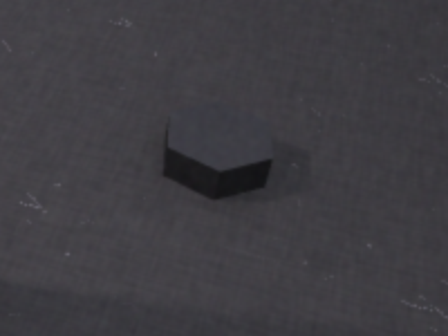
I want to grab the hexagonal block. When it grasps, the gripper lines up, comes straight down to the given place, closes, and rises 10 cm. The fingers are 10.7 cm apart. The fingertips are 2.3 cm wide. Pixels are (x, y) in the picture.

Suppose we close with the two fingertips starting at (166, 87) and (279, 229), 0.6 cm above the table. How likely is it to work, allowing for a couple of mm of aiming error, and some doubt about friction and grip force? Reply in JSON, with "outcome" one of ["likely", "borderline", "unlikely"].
{"outcome": "likely"}
